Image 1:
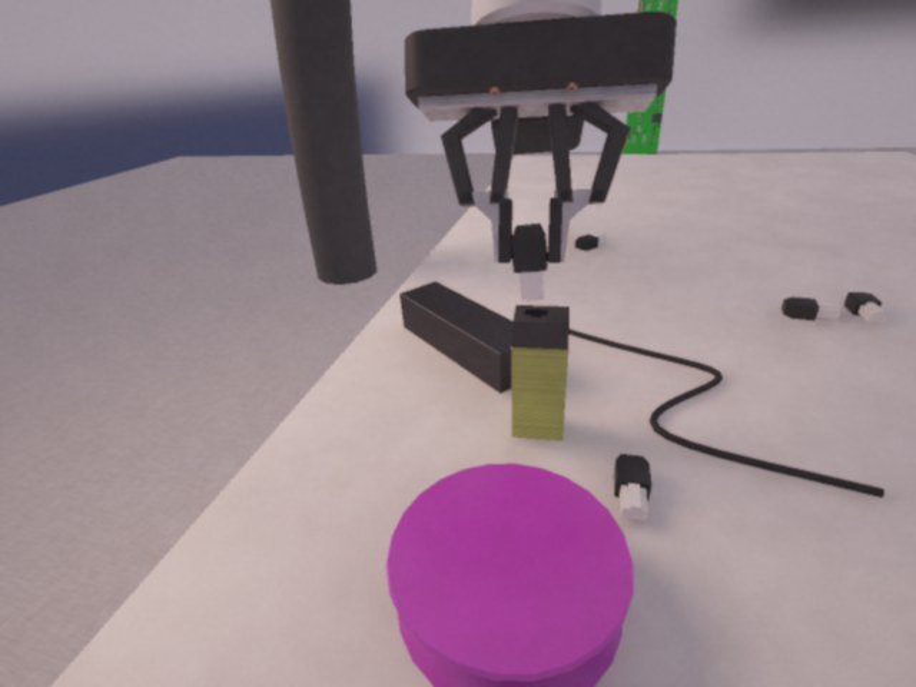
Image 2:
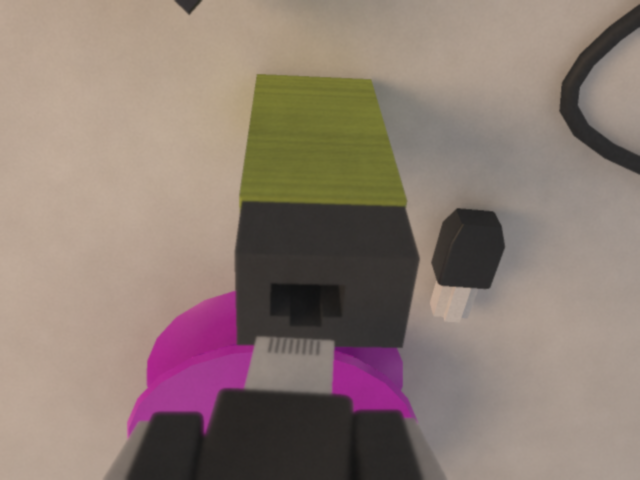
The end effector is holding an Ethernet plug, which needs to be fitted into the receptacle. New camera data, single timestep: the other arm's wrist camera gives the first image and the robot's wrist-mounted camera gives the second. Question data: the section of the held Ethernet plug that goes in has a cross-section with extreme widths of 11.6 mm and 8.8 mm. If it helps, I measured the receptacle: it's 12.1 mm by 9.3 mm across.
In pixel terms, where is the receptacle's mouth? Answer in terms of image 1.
[536, 312]

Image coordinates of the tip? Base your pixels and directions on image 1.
[532, 297]

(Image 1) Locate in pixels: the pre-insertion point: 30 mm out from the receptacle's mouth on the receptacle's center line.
[537, 259]

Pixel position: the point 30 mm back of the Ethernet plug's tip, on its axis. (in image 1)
[528, 239]

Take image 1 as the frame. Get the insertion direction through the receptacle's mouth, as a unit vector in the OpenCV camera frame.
[0.06, 0.85, 0.52]

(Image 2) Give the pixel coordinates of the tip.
[295, 355]

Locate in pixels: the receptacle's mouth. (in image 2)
[307, 300]

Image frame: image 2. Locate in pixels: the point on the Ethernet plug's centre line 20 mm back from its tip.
[281, 455]

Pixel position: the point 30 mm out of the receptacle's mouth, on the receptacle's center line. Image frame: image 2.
[311, 462]

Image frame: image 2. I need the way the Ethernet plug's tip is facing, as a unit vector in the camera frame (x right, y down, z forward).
[0.05, -0.44, 0.90]

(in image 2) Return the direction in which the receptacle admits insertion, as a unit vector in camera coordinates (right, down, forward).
[-0.04, -0.58, 0.82]

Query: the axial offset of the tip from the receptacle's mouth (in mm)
9.8 mm

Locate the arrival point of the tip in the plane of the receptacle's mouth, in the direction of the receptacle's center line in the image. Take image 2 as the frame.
[295, 312]

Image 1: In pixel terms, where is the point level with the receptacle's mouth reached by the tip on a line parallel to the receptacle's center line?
[532, 314]

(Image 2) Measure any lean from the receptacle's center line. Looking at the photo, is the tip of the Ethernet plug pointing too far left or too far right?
It's pointing too far right.

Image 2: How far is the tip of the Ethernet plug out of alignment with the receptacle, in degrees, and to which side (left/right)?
5 degrees, right

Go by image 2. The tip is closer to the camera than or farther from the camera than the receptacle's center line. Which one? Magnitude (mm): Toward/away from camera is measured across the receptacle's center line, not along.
farther, 2.5 mm

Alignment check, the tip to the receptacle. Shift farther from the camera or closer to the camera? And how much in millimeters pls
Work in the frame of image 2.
closer, 2.5 mm

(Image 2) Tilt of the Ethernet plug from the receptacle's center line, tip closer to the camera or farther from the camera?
farther

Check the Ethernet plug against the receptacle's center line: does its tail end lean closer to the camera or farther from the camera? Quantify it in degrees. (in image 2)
closer, 9 degrees

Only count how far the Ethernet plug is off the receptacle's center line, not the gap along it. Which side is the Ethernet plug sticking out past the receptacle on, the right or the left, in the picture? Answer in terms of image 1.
left

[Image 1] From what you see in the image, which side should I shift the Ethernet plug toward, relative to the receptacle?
The right
